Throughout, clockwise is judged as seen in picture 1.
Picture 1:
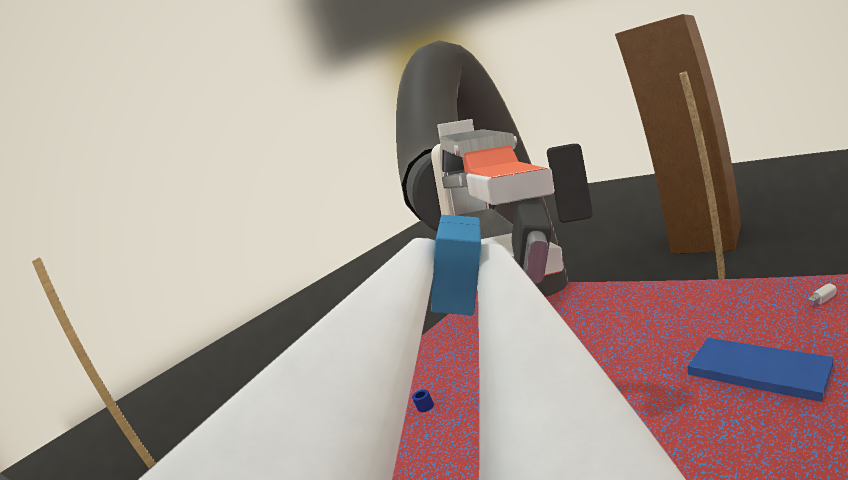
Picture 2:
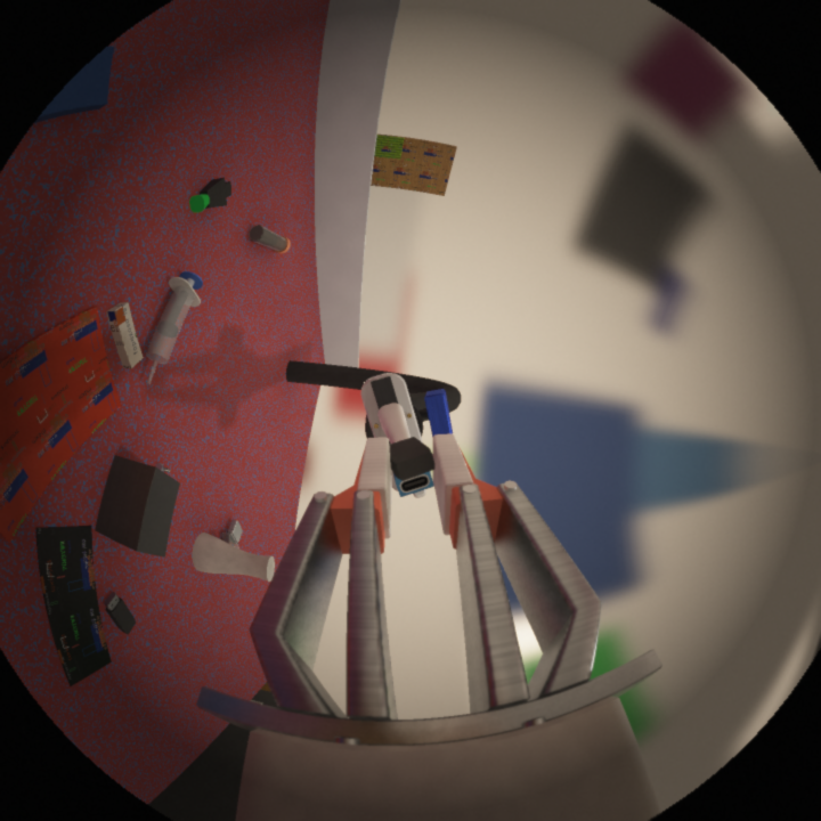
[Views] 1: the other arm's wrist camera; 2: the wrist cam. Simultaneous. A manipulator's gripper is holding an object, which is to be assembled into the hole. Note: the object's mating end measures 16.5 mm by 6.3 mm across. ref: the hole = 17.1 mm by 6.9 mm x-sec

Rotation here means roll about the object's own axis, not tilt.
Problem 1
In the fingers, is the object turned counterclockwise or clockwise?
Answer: clockwise
